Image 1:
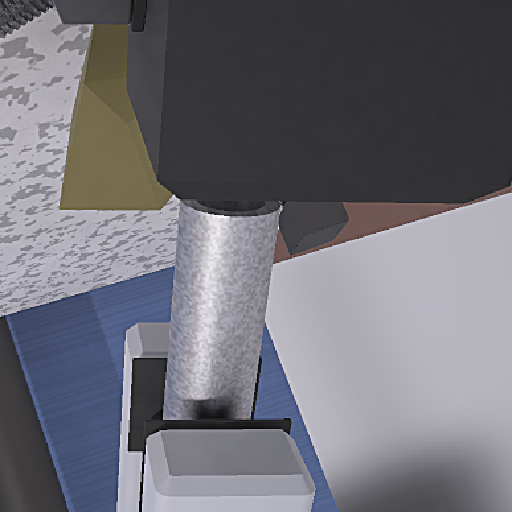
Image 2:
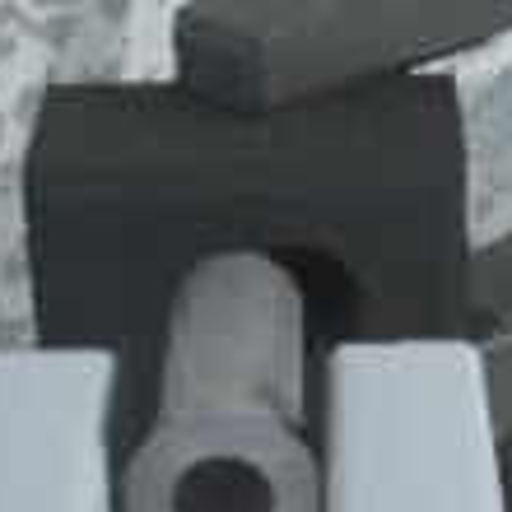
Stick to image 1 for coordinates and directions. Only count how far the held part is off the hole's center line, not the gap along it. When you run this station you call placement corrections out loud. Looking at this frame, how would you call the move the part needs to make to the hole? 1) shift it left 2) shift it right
2
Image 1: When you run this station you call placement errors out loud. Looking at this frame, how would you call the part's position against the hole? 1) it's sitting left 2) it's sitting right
1
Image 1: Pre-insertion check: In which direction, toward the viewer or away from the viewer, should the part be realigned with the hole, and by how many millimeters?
Toward the viewer, 4.0 mm
